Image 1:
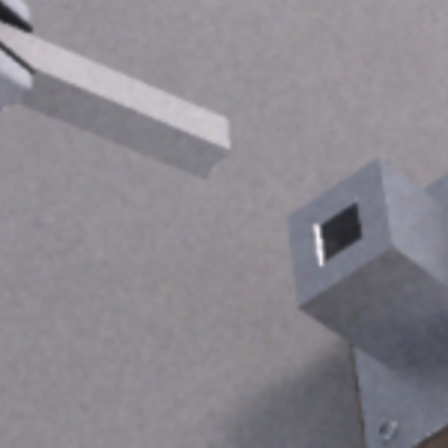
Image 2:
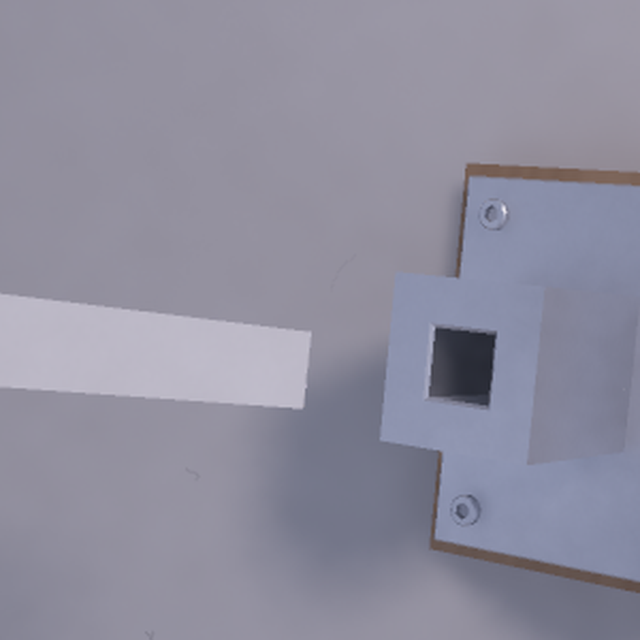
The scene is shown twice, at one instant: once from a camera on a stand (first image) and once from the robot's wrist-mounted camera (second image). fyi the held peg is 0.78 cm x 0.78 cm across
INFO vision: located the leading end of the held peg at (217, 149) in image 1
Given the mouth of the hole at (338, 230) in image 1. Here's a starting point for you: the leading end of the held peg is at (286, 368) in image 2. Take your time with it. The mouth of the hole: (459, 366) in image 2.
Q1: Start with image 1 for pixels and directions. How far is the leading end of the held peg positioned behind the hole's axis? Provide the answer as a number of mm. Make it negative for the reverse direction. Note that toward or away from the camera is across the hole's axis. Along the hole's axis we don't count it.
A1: 0

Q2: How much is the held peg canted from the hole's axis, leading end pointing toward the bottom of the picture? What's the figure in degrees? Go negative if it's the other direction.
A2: -11

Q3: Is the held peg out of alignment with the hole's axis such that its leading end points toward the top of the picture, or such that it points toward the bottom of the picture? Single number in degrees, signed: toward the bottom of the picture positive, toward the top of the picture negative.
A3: -11

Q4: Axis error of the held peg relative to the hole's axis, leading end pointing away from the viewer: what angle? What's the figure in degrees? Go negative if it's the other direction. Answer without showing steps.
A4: -11

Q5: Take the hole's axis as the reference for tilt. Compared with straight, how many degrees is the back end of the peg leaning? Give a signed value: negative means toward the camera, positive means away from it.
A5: +11°
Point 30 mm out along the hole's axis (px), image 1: (230, 153)
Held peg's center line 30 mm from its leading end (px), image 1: (64, 85)
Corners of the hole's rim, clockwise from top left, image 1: (317, 224), (355, 200), (360, 237), (321, 262)
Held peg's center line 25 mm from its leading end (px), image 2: (57, 345)
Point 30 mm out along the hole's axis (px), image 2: (308, 366)
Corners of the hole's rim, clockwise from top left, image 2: (433, 326), (493, 334), (486, 406), (426, 397)
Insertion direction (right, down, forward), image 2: [0.47, -0.01, 0.88]
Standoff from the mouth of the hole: 33 mm
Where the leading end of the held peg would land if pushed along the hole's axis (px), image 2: (454, 367)
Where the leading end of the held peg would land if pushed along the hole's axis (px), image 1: (335, 233)
